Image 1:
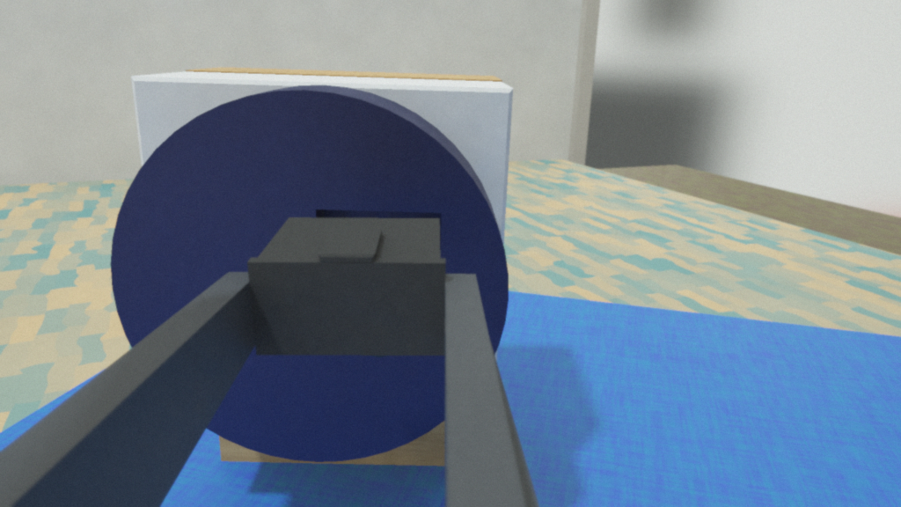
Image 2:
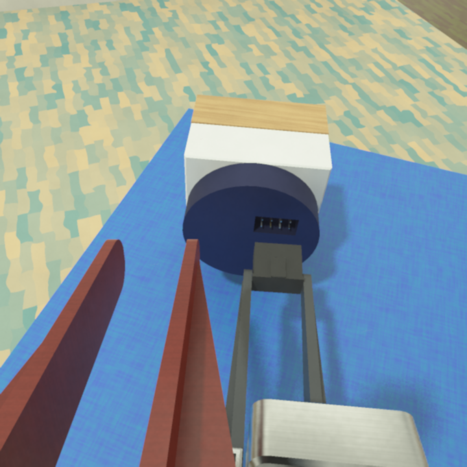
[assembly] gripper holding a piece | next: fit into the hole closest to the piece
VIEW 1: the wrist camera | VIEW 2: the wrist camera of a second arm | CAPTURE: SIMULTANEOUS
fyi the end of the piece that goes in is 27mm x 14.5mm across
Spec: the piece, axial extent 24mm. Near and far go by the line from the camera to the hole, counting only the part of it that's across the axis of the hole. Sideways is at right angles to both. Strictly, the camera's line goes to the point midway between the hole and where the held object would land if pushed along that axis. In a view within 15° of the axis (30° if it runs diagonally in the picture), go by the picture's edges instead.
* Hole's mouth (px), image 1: (378, 244)
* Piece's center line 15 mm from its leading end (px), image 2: (276, 271)

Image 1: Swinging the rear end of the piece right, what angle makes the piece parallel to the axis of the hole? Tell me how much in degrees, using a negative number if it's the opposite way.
-1
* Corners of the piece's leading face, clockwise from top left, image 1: (289, 217), (439, 218), (439, 292), (294, 291)
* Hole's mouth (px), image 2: (275, 226)
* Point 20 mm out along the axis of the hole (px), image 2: (275, 250)
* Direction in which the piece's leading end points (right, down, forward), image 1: [-0.02, -0.33, 0.94]
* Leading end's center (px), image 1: (365, 255)
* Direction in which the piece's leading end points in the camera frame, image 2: [0.06, -0.77, 0.63]

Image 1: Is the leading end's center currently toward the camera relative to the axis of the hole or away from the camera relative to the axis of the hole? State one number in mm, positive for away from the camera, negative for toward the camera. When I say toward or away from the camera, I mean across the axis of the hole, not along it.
-5

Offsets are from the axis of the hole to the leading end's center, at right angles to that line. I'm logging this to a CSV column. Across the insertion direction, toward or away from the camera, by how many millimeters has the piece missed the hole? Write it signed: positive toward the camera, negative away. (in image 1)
5
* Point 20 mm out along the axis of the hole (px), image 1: (368, 273)
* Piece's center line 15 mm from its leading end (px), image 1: (356, 286)
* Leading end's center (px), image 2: (276, 250)
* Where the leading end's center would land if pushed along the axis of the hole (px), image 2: (276, 220)
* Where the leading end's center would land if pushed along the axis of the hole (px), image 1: (379, 221)
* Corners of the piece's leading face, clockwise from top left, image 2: (254, 241), (301, 244), (297, 259), (253, 256)
